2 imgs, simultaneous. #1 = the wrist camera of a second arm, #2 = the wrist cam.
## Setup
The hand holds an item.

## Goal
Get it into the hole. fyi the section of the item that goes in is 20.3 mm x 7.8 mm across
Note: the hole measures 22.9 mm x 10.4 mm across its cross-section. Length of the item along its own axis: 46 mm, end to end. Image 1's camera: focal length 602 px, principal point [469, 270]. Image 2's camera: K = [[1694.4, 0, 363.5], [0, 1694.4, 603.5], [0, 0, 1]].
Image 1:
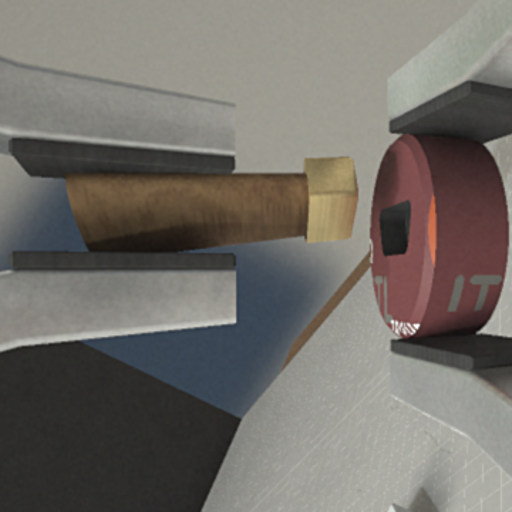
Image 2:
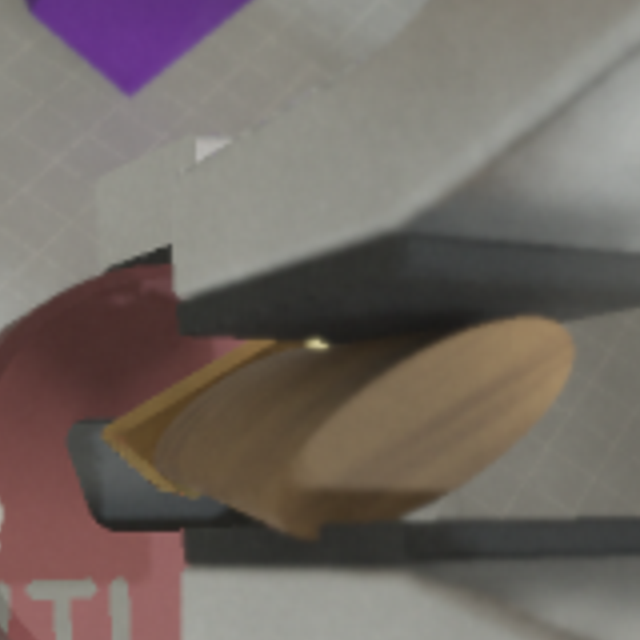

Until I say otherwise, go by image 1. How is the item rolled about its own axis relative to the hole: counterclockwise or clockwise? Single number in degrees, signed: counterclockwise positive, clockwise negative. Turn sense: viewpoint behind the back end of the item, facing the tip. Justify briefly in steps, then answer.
Across its tip, its midline runs from [347, 188] to [354, 218]
Matched to the hole, that would run from [349, 184] to [353, 221]
So it's rolled about 31° counterclockwise
So: +31
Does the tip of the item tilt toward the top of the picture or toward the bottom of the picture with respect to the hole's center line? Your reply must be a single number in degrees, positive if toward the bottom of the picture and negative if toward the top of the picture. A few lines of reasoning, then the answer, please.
Tip at [351, 203]
30 mm back along its center line: [187, 213]
If it were straight, that would be at [186, 196]
The difference has a component of 17.4 px toward the bottom of the picture
At about 5.52 px/mm, that's 17.4 / 5.52 = 3.2 mm
Its back end leans asin(3.2 / 30) = 6° that way, so its tip points toward the top of the picture
So: -6
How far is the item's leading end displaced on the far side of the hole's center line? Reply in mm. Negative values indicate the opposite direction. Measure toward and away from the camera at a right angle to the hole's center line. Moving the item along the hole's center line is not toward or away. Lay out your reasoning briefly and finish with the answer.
Image 1: tip at [351, 203], hole at [394, 230]
Image 2: tip at [215, 410], hole at [187, 475]
Let g be the gap along the axis, d the offset away from image 1's camera, and s the offset downward in image 1
s ≈ -5.2 mm
In image 1 it looks 8.6 mm out along the axis: 0.96 g + 0.29 d + 0.01 s = 8.6
In image 2 it looks 3.3 mm out along the axis: 0.31 g - 0.92 d - 0.22 s = 3.3
Solving: g = 8.8 mm, d = 0.6 mm
So: +0.6
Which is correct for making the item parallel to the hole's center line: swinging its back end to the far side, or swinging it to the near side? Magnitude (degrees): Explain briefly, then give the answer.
If it were straight, the item would be seen about 77° from end-on
It's seen about 79° from end-on
Its back end leans 79 - 77 = 2° to the far side, so its tip points to the near side
So: near side, 2°
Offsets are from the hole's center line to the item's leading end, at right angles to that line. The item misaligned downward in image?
No
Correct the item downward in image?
Yes
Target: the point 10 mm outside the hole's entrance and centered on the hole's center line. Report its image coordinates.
[345, 229]
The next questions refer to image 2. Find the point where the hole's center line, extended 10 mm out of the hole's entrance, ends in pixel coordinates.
[222, 469]
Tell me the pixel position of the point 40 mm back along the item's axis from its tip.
[390, 424]
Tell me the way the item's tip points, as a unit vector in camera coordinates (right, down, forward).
[-0.37, -0.13, 0.92]
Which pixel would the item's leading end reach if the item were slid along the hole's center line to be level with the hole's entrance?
[184, 418]
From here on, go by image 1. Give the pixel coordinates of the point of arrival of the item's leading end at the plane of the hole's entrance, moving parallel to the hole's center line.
[393, 204]
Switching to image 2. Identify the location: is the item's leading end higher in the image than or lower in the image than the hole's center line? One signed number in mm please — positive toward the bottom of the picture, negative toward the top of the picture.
-5.2
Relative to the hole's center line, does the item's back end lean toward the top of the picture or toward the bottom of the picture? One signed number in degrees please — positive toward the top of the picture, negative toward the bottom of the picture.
-5
